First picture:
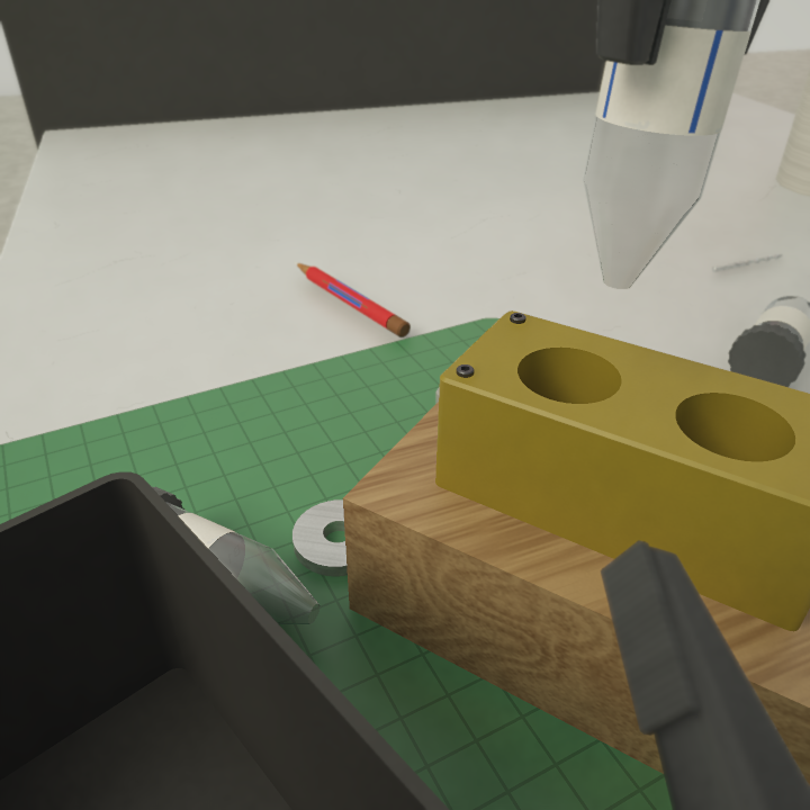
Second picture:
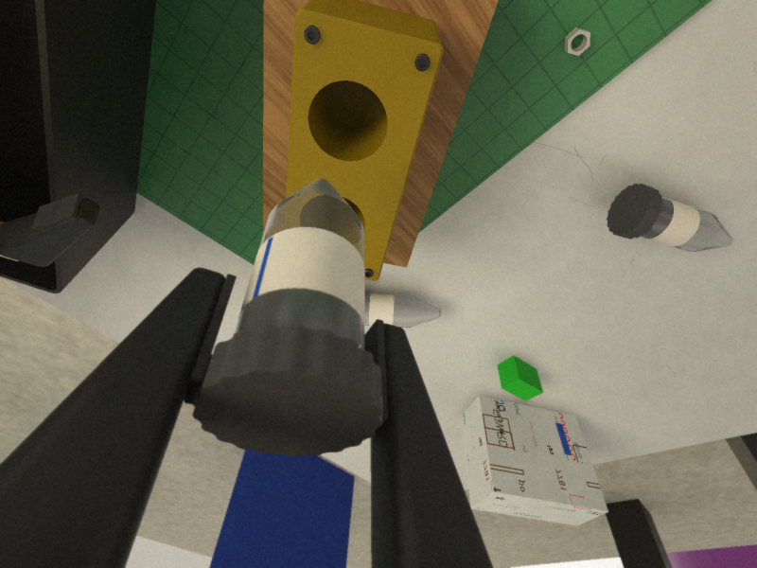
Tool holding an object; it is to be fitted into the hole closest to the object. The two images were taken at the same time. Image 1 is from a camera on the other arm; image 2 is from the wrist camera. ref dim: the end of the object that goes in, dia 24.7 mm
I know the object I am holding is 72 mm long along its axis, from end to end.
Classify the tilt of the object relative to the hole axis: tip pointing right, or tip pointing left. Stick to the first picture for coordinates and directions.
Left

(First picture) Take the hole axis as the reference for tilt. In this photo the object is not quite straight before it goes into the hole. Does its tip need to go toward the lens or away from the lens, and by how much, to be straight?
Away from the lens, 4°

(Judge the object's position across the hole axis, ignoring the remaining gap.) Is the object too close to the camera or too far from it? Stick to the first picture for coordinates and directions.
Too close

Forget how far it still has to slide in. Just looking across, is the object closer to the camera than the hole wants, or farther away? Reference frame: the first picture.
closer
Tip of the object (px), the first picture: [617, 283]
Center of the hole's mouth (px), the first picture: [569, 374]
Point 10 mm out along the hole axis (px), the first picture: [574, 340]
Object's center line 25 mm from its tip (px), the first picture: [644, 173]
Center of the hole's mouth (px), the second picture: [347, 123]
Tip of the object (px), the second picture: [322, 187]
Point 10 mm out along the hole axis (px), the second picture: [344, 135]
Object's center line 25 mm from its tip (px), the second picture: [314, 241]
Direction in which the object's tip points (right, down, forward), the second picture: [-0.03, -0.71, 0.70]
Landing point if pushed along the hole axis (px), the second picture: [335, 145]
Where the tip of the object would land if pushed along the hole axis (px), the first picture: [596, 389]
